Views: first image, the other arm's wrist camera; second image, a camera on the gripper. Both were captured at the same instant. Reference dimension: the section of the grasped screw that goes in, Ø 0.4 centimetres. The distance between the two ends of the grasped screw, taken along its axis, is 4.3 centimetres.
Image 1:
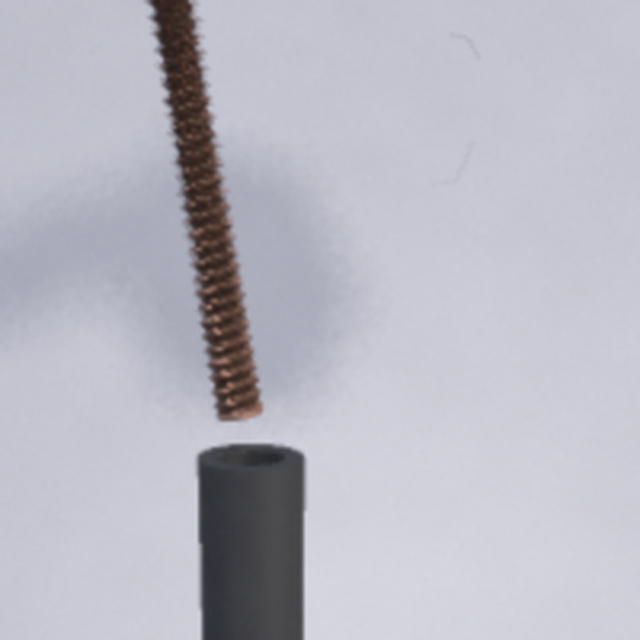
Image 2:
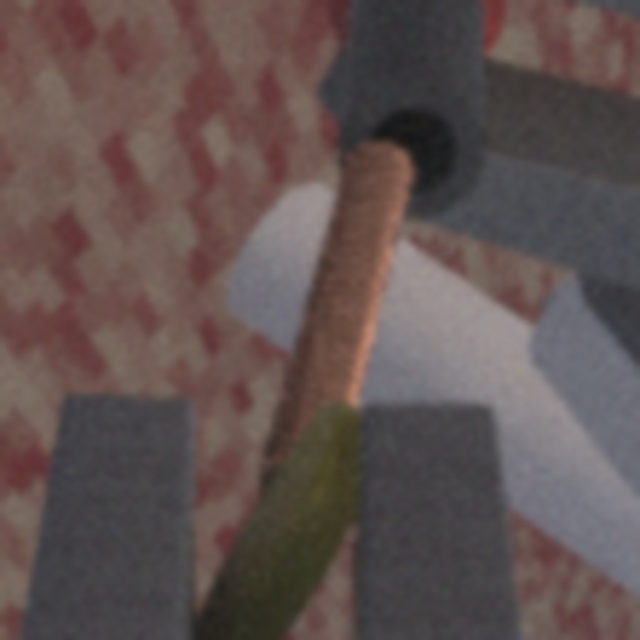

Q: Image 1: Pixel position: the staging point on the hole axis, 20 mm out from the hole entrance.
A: (248, 181)

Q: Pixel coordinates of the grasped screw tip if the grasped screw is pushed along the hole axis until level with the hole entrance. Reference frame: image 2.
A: (379, 151)

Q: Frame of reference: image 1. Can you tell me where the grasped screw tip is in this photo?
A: (240, 415)

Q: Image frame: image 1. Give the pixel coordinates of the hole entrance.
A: (251, 456)

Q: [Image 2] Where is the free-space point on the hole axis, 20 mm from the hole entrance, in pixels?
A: (404, 301)

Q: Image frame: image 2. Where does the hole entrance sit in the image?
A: (411, 151)

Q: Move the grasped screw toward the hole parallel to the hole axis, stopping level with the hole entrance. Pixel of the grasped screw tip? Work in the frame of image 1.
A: (240, 451)

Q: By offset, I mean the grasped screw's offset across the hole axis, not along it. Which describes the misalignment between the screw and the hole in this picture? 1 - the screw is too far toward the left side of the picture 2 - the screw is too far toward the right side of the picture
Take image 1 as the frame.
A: 1

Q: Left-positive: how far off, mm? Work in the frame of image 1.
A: 1 mm

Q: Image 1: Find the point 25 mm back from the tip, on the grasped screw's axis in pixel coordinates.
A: (182, 65)

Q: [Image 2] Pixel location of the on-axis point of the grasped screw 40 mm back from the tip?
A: (265, 600)

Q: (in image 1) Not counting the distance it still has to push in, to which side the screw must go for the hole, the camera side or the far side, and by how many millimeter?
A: To the camera side, 2 mm.

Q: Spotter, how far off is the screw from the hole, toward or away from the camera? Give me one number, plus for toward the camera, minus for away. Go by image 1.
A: -2 mm

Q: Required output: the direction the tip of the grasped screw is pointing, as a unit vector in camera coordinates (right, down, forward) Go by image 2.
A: [0.16, -0.62, 0.77]

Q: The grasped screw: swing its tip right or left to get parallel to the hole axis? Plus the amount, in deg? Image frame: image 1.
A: left, 9°

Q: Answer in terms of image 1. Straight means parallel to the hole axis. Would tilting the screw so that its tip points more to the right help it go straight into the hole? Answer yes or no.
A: no

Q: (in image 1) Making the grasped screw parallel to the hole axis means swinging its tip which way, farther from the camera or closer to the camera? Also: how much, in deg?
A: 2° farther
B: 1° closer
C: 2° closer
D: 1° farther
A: A

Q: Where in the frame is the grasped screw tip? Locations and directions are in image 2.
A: (378, 170)

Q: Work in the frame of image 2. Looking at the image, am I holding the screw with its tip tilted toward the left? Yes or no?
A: No

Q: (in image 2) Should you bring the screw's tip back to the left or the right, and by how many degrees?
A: The left, 6°

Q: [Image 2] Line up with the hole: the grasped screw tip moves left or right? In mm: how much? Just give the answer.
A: right, 2 mm

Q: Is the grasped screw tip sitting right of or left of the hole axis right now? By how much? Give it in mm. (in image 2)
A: left, 2 mm
